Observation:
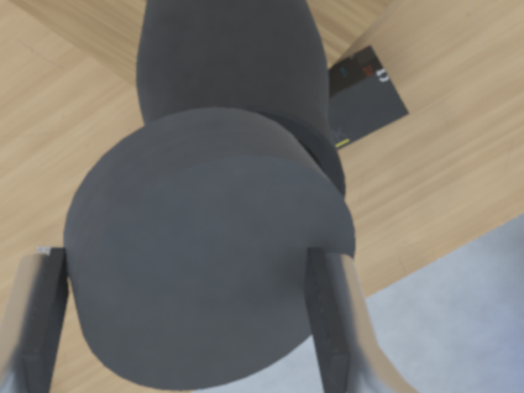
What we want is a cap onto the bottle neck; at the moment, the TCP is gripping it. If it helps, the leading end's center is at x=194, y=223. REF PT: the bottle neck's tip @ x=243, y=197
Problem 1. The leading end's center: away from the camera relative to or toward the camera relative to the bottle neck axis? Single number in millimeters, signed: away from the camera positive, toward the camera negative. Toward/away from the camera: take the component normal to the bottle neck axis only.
-6
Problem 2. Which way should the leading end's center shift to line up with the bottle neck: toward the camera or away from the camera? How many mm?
6 mm away
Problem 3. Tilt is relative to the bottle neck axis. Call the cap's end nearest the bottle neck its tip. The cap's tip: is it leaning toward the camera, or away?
toward
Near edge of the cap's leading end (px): x=187, y=109
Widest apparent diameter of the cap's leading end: 265 px
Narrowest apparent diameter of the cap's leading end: 202 px
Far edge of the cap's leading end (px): x=200, y=320
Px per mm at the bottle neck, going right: 5.6
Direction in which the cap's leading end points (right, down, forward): [-0.29, -0.41, 0.86]
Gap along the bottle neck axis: 15 mm
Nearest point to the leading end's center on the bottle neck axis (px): x=249, y=253
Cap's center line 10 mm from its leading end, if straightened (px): x=194, y=265
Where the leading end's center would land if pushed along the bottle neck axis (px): x=194, y=169
